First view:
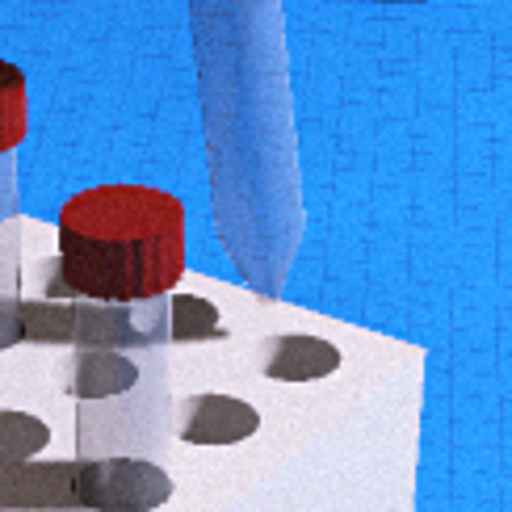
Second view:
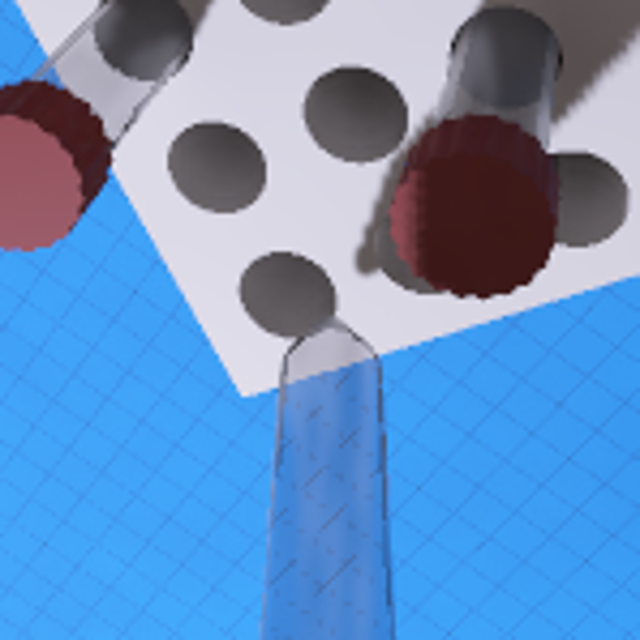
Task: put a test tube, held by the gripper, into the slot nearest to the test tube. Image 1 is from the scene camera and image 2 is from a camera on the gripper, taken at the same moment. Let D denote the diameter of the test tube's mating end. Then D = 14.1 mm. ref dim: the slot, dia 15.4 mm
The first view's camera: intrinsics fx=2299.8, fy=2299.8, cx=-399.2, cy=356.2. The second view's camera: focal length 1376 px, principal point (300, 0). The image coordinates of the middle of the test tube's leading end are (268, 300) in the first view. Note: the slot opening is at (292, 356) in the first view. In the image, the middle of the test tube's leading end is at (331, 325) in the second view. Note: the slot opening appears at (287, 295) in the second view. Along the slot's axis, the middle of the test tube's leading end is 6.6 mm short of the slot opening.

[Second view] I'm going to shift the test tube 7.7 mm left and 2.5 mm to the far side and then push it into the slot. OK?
No. Tilt the test tube's back end 9° left and 6° to the far side, pivoting on its tip. Then make that move, and guide it straight in.
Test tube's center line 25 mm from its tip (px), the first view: (252, 159)
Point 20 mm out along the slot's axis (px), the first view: (297, 251)
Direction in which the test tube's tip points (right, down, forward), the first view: [0.21, 0.91, 0.36]
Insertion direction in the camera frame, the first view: [0.12, 0.85, 0.51]
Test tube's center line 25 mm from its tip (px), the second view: (330, 427)
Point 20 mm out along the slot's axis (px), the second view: (256, 372)
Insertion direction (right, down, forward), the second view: [0.21, -0.34, 0.92]
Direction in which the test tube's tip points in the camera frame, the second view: [0.03, -0.30, 0.95]
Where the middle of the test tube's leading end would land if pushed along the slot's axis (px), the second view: (340, 301)
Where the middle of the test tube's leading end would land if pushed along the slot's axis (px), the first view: (267, 334)
